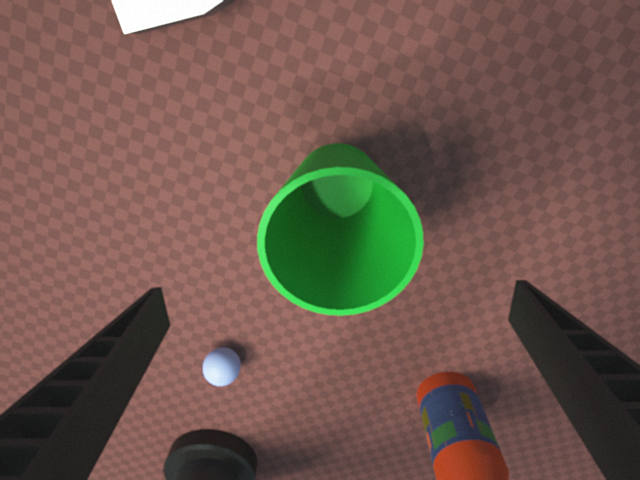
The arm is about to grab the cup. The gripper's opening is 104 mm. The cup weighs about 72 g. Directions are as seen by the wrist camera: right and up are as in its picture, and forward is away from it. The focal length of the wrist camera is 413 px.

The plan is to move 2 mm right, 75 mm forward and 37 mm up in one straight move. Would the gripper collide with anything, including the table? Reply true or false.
false
